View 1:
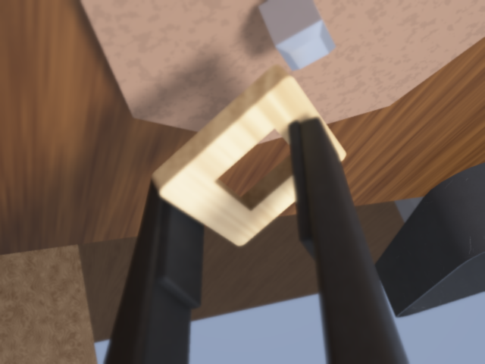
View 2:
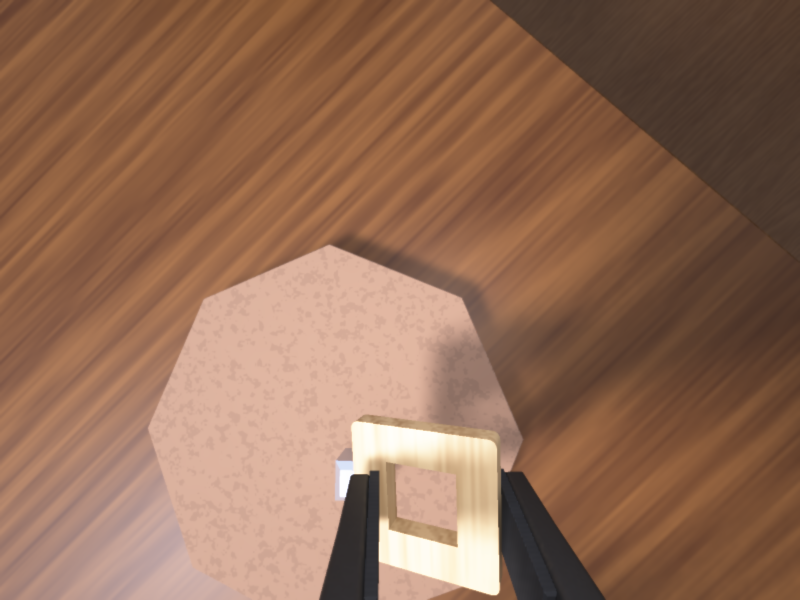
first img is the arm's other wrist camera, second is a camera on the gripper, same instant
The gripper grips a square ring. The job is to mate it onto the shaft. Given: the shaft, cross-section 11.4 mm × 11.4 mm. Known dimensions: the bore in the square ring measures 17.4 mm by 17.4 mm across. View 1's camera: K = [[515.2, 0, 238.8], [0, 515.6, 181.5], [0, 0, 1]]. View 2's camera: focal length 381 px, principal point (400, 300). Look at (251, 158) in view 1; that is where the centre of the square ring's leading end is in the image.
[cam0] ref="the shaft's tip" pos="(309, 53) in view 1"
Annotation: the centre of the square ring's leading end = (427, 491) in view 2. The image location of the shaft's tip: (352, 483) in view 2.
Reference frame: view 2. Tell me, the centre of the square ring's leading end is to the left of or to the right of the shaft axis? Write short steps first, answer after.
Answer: Leading end at (427, 491), shaft at (352, 483)
Gap along the axis ≈ 14.6 mm
Pushed straight on, it lands at (429, 469)
Its miss has a component of 68.7 px right
Scale that way ≈ 3.49 px/mm
Offset = 68.7 / 3.49 = 19.7 mm
=> right

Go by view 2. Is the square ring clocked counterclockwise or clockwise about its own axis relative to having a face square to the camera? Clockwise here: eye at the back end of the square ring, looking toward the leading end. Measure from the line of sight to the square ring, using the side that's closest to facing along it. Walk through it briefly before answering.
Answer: Across its leading end, its midline runs from (364, 478) to (501, 506)
Square to the camera, that would run from (370, 447) to (492, 540)
So it's rolled about 29° counterclockwise
=> counterclockwise

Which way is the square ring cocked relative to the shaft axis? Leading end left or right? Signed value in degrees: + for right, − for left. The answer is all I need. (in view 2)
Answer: 14

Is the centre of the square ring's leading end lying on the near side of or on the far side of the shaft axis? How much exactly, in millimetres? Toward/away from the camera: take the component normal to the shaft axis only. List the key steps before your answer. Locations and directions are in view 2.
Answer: View 2: leading end at (427, 491), shaft at (352, 483)
View 1: leading end at (251, 158), shaft at (309, 53)
Let g be the gap along the axis, d the offset away from view 2's camera, and s the offset to the right in view 2
s ≈ 19.7 mm
In view 2 it looks -7.6 mm out along the axis: 0.42 g + 0.89 d - 0.17 s = -7.6
In view 1 it looks 15.5 mm out along the axis: 0.82 g - 0.56 d - 0.14 s = 15.5
Solving: g = 14.4 mm, d = -11.6 mm
=> near side, 11.6 mm

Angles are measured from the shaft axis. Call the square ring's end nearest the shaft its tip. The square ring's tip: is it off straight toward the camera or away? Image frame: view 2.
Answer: Toward, by 15°.

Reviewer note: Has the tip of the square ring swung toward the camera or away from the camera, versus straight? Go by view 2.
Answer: The tip has swung 15° toward the camera.
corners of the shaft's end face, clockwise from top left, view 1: (289, 53), (319, 36), (328, 53), (299, 69)
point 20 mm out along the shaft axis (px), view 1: (342, 125)
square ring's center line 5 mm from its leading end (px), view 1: (261, 171)
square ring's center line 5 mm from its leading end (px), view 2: (421, 502)
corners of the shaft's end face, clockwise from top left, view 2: (340, 470), (365, 471), (365, 497), (339, 496)
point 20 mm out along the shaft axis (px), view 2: (334, 517)
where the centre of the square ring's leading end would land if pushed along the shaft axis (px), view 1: (233, 108)

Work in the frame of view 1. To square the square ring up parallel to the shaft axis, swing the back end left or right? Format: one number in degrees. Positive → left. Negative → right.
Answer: 16

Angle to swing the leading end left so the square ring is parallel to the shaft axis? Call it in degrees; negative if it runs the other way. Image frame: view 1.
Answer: -16

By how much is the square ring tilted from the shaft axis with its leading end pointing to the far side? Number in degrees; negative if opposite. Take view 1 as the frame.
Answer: 12
